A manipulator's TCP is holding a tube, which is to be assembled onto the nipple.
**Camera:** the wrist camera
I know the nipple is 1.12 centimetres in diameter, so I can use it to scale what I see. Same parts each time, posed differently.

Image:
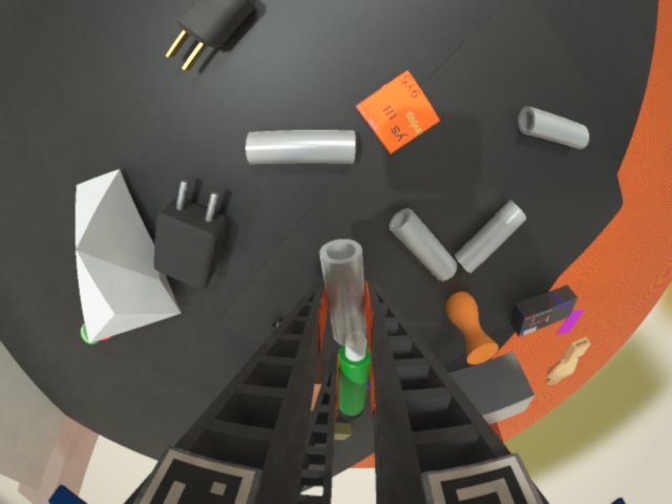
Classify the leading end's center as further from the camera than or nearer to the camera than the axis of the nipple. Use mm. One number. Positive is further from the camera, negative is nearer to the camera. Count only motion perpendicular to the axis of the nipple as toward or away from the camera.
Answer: 0

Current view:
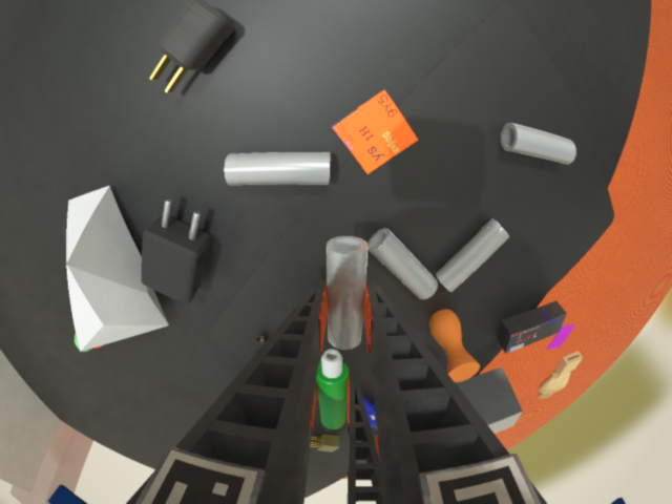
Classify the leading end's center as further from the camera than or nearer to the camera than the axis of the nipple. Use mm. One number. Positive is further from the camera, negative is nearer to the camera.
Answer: 2

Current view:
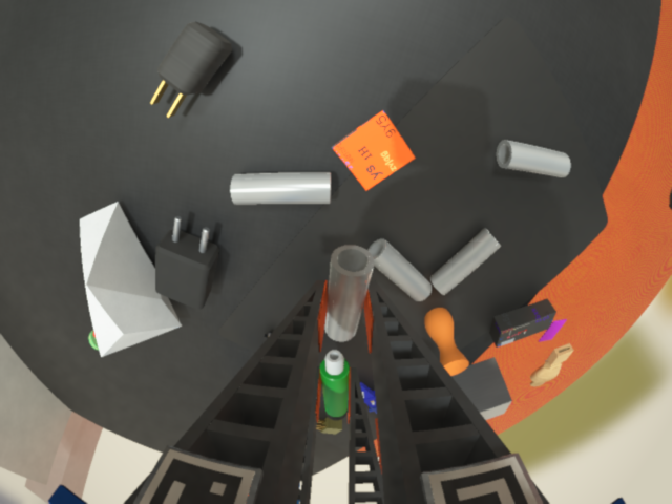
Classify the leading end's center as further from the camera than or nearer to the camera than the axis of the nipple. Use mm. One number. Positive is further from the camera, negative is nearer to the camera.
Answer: 1

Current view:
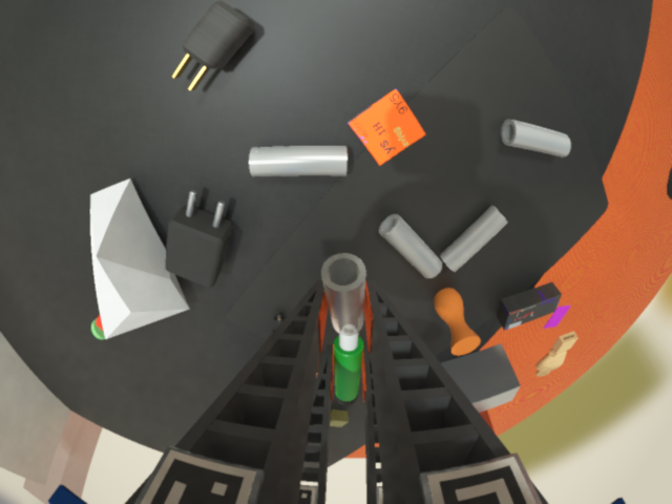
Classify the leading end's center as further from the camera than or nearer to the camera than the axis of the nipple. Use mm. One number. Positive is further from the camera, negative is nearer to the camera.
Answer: -6

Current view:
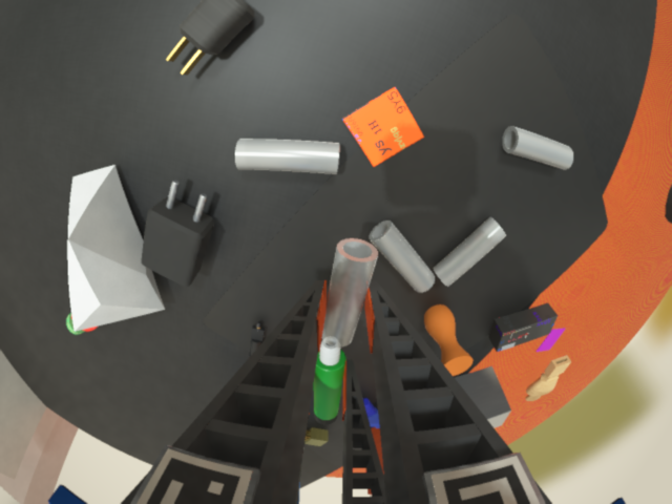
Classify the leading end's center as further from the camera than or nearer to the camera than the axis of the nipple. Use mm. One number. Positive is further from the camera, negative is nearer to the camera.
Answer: -2

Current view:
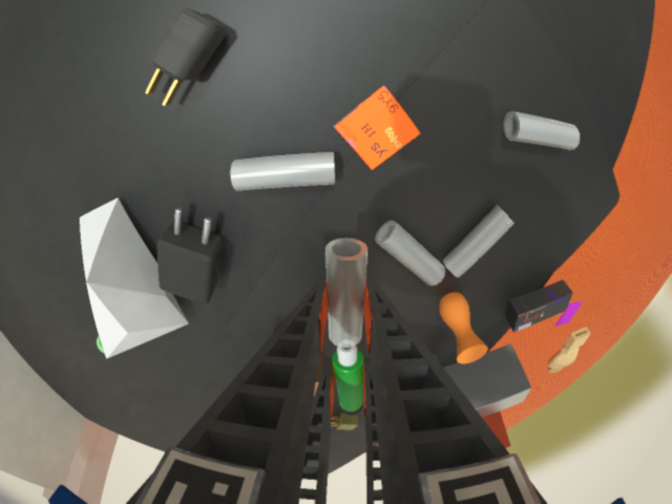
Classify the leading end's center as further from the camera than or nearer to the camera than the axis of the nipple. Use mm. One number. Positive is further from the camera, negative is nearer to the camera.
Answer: -4

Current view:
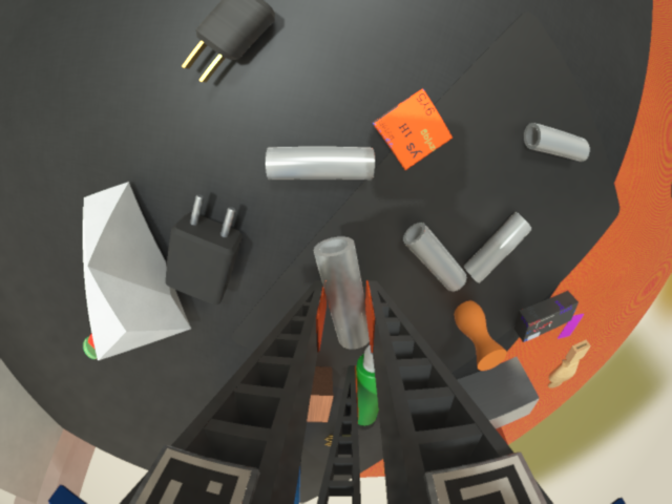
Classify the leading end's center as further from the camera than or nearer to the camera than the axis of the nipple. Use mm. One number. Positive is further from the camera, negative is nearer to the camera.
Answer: -2

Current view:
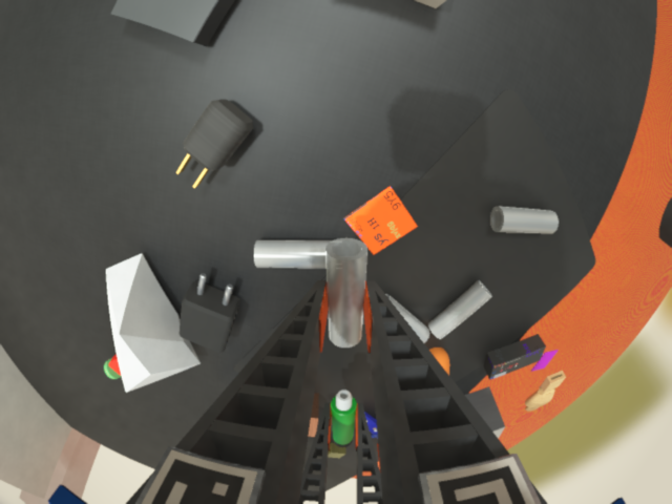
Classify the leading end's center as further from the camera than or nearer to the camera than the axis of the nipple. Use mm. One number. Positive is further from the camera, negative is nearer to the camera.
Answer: 0
